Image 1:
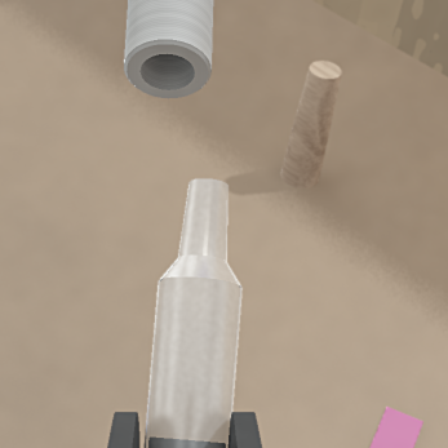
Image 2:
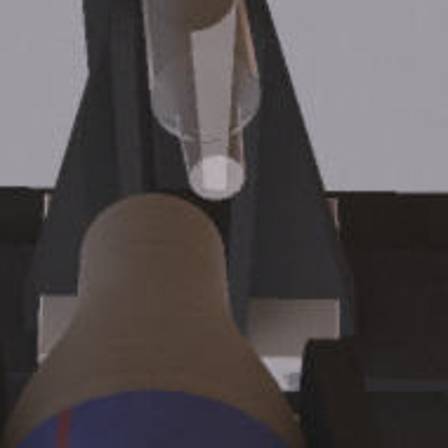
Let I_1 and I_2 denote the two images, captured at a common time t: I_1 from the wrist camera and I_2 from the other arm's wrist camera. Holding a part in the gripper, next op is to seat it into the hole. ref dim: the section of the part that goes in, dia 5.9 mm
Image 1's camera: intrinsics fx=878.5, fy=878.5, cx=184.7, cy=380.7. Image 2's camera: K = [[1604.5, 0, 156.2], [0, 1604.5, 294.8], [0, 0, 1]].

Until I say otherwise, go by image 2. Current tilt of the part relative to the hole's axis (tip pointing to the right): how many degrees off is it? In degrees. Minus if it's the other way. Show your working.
Tip at (216, 177)
20 mm back along its center line: (199, 50)
If it were straight, that would be at (209, 100)
The difference has a component of 8.2 px to the left
At about 10.44 px/mm, that's 8.2 / 10.44 = 0.8 mm
Its tail end leans asin(0.8 / 20) = 2° that way, so its tip points to the right
Answer: +2
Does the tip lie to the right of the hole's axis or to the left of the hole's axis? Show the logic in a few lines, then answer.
Tip at (216, 177), hole at (152, 257)
Gap along the axis ≈ 15.8 mm
Pushed straight in, it lands at (224, 255)
Its miss has a component of 71.5 px to the right
Scale that way ≈ 13.04 px/mm
Offset = 71.5 / 13.04 = 5.5 mm
Answer: right
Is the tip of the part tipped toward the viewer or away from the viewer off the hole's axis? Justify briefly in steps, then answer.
Tip at (216, 177)
20 mm back along its center line: (199, 50)
If it were straight, that would be at (209, 100)
The difference has a component of 53.0 px toward the viewer
At about 10.0 px/mm, that's 53.0 / 10.0 = 5.3 mm
Its tail end leans asin(5.3 / 20) = 15° that way, so its tip points away from the viewer
Answer: away
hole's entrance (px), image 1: (167, 72)
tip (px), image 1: (208, 184)
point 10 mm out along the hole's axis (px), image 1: (164, 140)
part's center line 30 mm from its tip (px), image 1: (187, 435)
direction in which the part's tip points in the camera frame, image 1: [0.08, -0.99, 0.07]
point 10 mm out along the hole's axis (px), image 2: (152, 206)
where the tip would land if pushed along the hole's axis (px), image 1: (211, 74)
